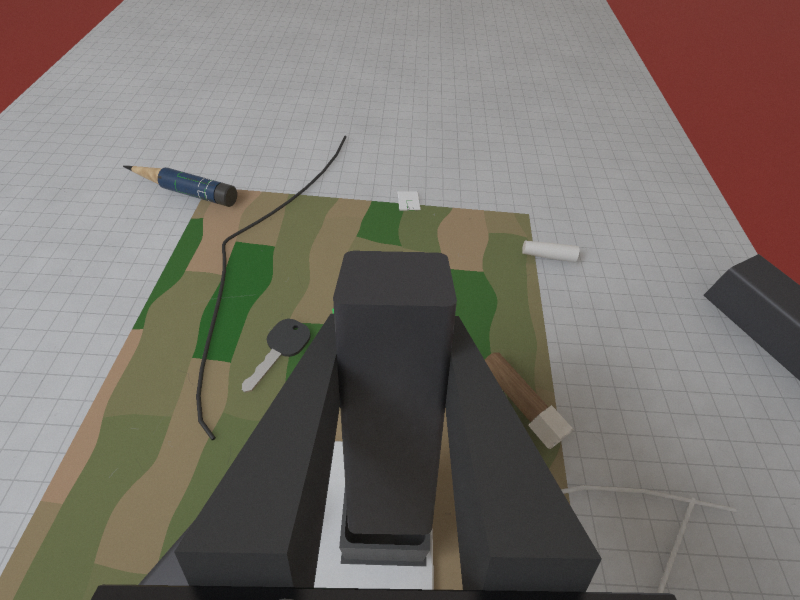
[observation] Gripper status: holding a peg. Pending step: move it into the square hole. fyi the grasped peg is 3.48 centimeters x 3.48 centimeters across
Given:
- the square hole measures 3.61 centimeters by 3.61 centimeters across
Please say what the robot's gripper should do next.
Swing the peg's back end 22° down in the image, pivoting on its lower end. Shift the peg 1.7 mm left and 0.9 mm up in the image. Then slide it straight in.
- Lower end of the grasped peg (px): (390, 495)
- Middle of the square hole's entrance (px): (386, 500)
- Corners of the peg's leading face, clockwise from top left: (354, 461), (428, 463), (432, 534), (346, 533)
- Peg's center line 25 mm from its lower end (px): (391, 457)
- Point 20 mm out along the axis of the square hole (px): (387, 489)
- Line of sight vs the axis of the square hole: 12°
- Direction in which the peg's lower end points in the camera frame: [-0.02, 0.85, 0.52]
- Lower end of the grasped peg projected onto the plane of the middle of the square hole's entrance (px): (390, 502)
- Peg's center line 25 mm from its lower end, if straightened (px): (392, 480)
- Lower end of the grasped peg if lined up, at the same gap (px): (387, 493)
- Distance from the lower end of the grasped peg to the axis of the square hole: 1.9 mm
